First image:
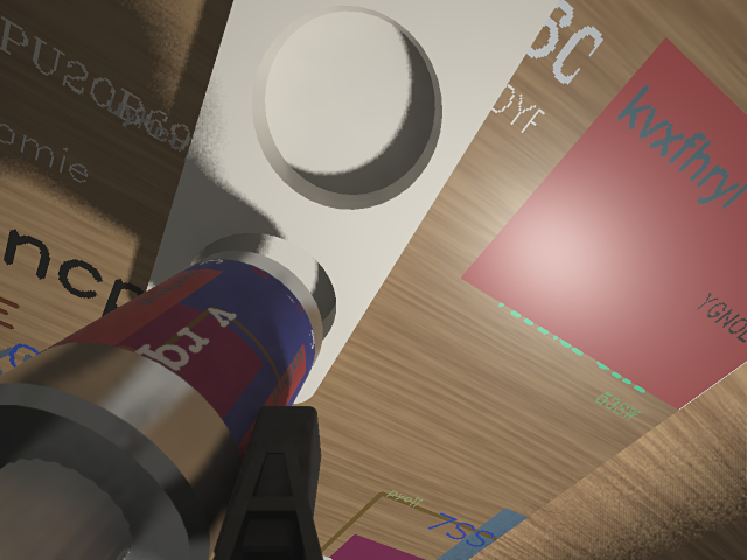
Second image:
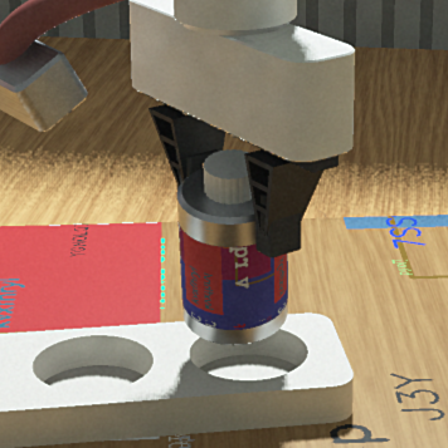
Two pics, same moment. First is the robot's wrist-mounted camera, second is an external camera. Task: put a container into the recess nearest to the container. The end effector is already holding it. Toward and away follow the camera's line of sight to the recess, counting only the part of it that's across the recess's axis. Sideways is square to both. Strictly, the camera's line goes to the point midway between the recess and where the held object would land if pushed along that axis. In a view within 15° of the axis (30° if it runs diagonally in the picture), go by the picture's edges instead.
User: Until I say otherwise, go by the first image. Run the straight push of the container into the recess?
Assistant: Not yet. Tilt the container's back end 12 deg to the right and 2 deg away from the viewer, pivoting on its leading end. Move the container 5.7 mm away from the viewer. Then push it straight in.
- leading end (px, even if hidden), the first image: [251, 320]
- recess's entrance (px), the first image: [261, 302]
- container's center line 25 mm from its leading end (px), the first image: [206, 367]
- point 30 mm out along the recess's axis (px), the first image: [235, 360]
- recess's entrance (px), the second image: [248, 351]
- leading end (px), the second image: [235, 315]
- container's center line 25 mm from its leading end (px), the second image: [234, 268]
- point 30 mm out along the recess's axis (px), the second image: [248, 288]
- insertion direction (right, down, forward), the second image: [0.00, 0.94, 0.34]
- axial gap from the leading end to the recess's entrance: 18.2 mm
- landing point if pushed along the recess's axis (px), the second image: [235, 352]
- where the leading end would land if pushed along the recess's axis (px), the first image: [266, 289]
